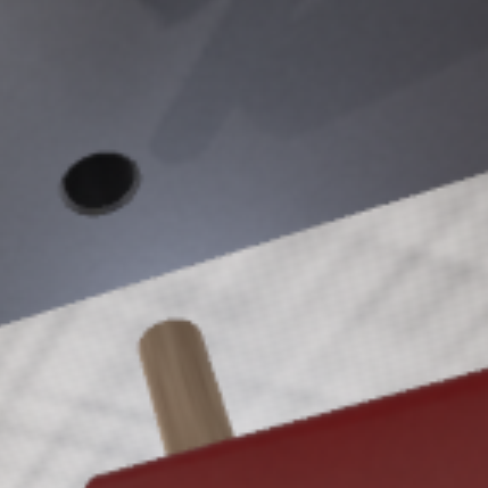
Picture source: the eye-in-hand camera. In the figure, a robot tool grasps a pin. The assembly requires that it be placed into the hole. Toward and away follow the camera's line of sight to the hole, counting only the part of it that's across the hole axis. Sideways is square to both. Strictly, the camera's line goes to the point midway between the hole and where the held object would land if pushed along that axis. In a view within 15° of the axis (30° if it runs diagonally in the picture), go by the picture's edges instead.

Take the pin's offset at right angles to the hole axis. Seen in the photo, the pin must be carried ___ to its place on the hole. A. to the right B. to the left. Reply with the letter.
B
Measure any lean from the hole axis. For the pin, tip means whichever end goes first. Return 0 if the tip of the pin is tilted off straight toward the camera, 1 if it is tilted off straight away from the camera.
1
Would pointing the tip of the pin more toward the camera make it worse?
No
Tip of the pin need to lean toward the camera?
Yes
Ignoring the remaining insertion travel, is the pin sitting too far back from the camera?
Yes.
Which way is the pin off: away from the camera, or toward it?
away
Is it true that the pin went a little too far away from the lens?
Yes
